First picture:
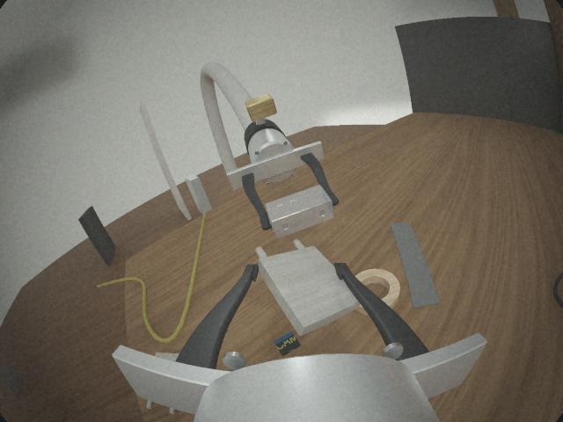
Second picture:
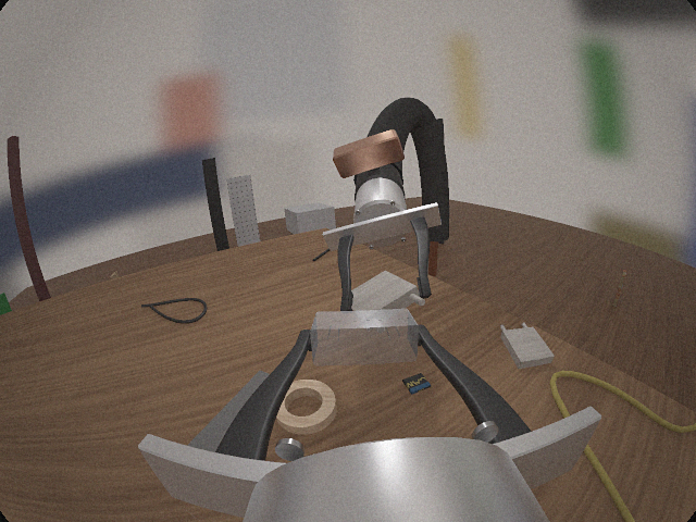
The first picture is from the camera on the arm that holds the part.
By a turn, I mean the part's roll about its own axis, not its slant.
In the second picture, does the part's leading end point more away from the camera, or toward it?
toward
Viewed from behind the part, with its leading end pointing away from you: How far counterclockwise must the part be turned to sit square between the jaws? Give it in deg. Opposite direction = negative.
10
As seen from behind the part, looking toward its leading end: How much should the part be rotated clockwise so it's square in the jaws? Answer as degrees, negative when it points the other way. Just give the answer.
-10
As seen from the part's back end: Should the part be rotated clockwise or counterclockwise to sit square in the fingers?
counterclockwise
